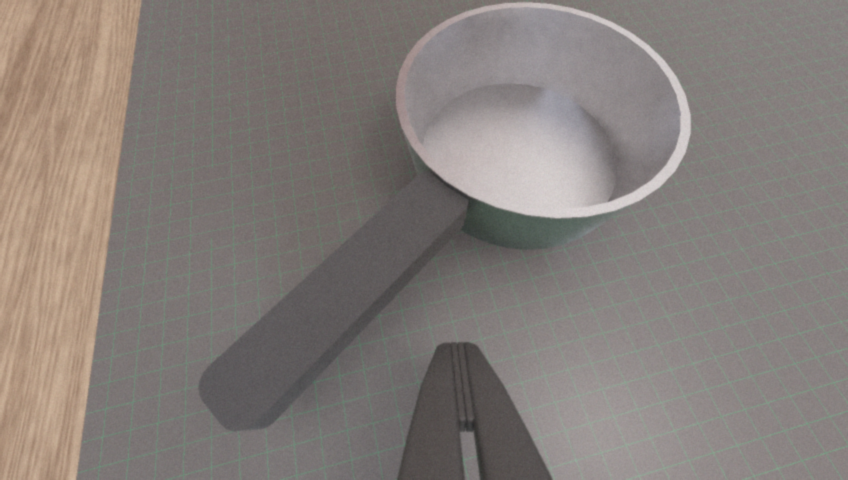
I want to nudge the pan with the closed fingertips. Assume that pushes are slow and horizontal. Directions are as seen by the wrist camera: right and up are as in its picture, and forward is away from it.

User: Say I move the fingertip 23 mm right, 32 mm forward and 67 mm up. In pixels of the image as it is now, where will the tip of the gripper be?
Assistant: (505, 157)

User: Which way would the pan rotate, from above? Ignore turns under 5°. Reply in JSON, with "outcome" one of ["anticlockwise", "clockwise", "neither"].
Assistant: {"outcome": "neither"}
